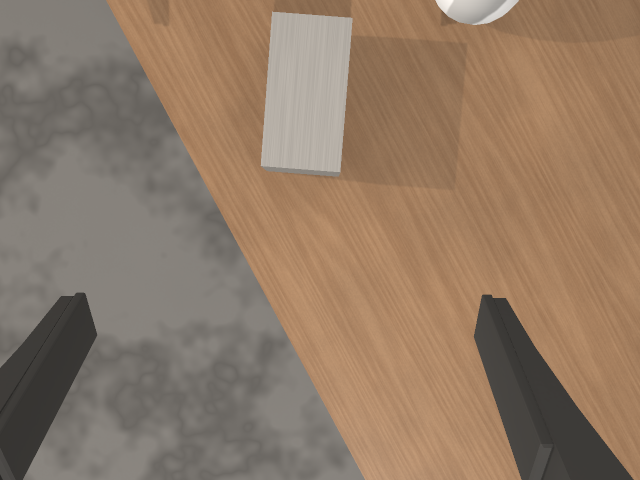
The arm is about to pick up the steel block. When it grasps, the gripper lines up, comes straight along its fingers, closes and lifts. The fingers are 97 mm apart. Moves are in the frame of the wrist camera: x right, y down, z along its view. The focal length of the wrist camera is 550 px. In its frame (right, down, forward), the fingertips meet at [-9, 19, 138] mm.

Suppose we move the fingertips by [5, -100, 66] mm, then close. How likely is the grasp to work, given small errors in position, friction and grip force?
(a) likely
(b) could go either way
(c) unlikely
b

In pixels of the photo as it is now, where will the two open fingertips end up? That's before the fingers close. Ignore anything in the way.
[177, 22] and [438, 22]

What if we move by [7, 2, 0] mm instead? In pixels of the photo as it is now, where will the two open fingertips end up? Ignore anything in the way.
[121, 320] and [506, 322]

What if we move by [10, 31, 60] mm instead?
[187, 378] and [456, 379]

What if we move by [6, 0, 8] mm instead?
[127, 309] and [490, 311]
